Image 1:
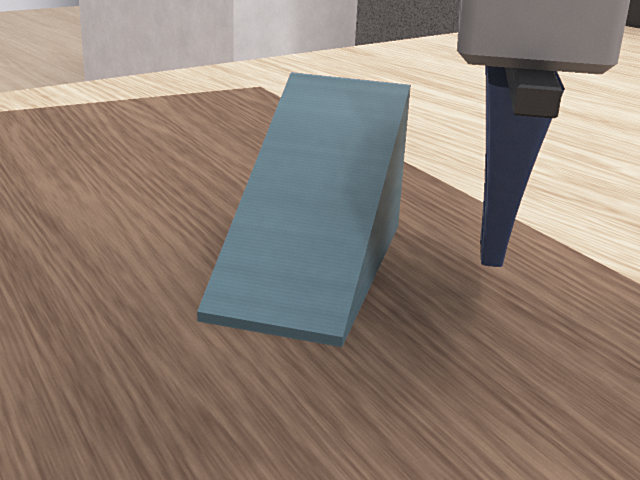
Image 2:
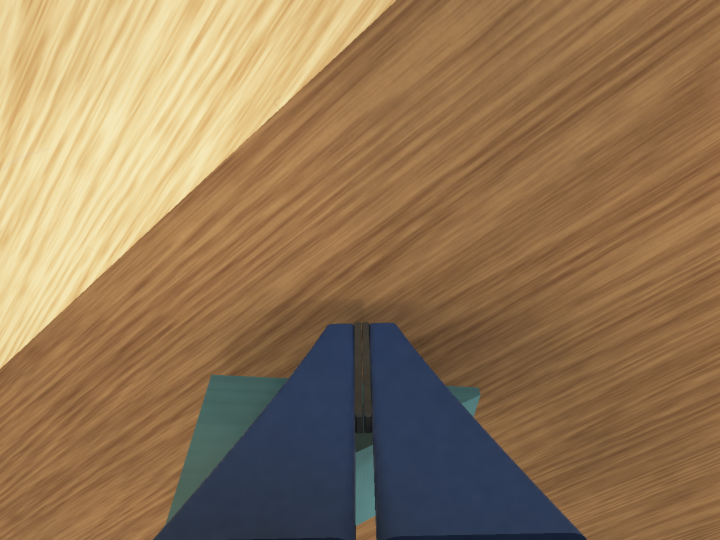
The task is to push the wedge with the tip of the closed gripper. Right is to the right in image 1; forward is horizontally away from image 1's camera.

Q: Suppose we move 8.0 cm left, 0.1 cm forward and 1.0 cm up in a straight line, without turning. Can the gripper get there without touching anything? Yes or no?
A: No
